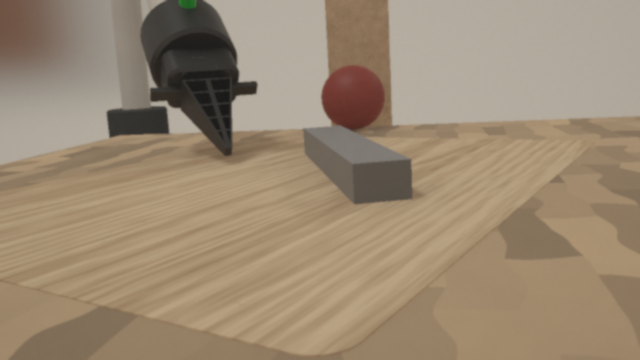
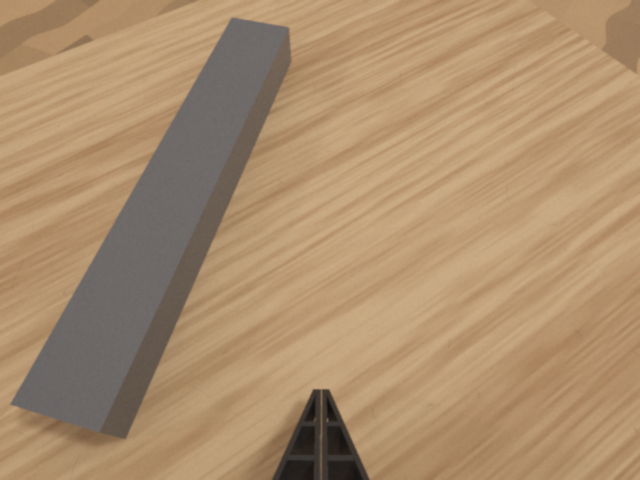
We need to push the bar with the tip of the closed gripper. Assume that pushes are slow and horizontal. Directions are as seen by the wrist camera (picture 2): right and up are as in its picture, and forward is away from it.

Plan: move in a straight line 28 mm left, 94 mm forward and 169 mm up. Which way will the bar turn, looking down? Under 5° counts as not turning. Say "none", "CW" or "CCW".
CCW
